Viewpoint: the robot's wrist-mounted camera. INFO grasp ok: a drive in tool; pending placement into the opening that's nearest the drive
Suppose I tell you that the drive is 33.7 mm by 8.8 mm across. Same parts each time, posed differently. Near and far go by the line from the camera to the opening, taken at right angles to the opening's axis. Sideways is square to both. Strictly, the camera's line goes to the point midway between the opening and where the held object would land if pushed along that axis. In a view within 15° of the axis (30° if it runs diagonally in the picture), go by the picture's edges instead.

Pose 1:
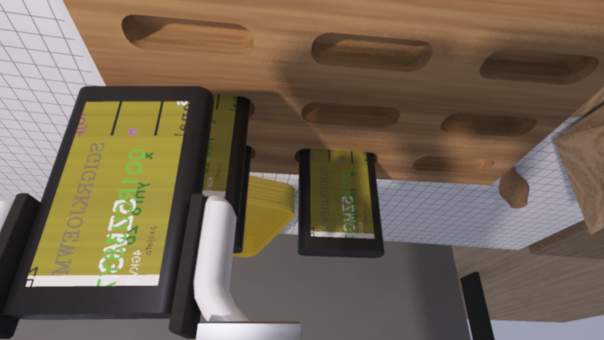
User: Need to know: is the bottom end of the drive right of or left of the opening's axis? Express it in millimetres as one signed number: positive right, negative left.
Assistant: -6.3
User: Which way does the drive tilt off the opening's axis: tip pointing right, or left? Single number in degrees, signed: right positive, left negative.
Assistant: -2
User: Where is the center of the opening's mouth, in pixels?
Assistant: (189, 37)

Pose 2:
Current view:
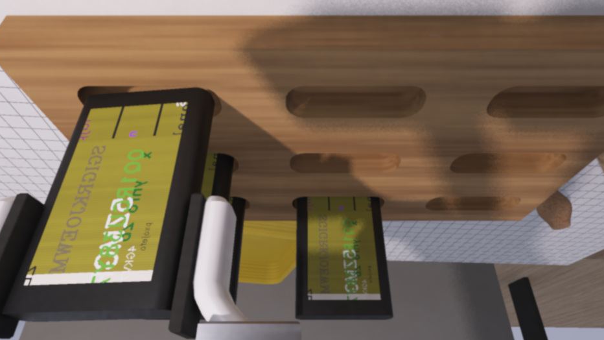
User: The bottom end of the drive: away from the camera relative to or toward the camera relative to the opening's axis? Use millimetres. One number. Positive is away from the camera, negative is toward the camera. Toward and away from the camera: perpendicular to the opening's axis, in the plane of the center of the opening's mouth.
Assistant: -1.0
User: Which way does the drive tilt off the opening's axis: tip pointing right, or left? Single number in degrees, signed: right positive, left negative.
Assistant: -1
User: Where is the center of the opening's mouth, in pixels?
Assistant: (151, 102)

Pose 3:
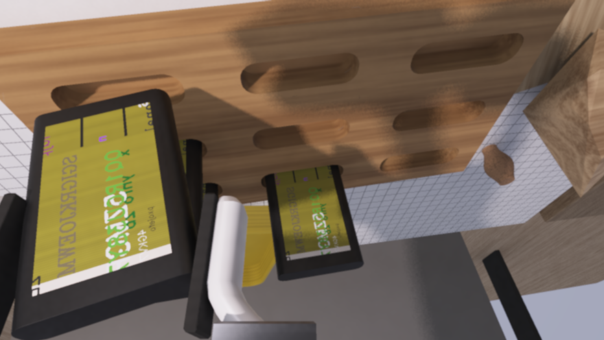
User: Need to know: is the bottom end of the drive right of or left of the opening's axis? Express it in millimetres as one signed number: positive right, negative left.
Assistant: -2.8
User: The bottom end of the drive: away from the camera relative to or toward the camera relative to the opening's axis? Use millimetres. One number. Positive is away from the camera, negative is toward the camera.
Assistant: -5.3
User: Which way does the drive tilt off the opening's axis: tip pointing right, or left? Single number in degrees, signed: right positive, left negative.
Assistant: -7
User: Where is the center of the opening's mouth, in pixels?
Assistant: (120, 95)

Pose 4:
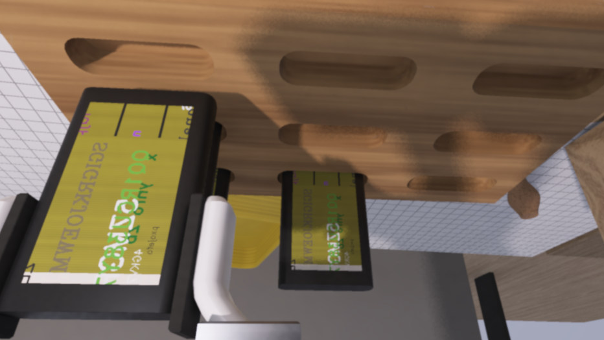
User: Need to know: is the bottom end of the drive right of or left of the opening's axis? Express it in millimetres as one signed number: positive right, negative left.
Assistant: 5.0
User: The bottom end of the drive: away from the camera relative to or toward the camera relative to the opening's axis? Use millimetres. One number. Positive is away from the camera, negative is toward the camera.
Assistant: 3.5
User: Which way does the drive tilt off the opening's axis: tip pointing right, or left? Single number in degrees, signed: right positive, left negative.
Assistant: 0
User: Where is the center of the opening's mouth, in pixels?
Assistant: (141, 60)
